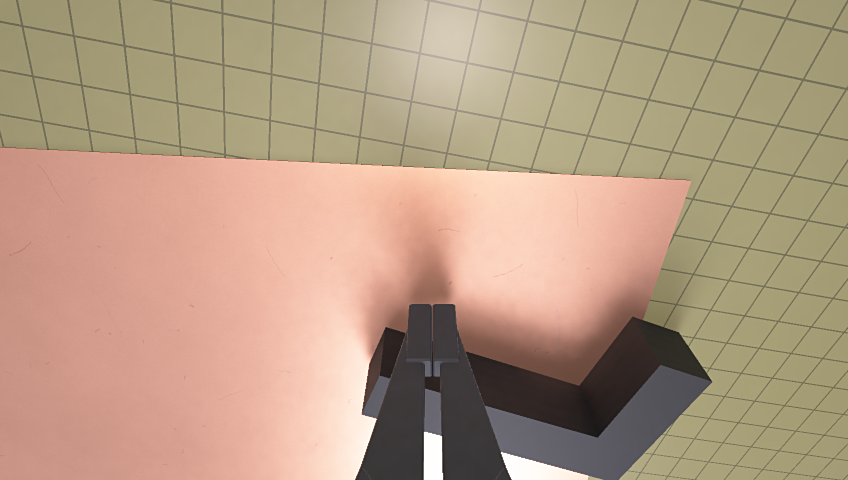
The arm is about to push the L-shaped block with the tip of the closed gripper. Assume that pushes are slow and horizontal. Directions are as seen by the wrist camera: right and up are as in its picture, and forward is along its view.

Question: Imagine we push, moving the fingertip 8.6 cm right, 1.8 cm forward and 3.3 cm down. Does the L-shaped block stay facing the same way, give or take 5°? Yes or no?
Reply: No

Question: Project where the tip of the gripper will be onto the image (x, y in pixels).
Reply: [660, 393]

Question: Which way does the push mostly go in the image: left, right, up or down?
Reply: right

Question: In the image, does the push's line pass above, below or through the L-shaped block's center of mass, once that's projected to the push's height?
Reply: Above it

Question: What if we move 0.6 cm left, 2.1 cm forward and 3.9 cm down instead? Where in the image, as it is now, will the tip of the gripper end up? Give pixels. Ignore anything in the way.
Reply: [414, 407]
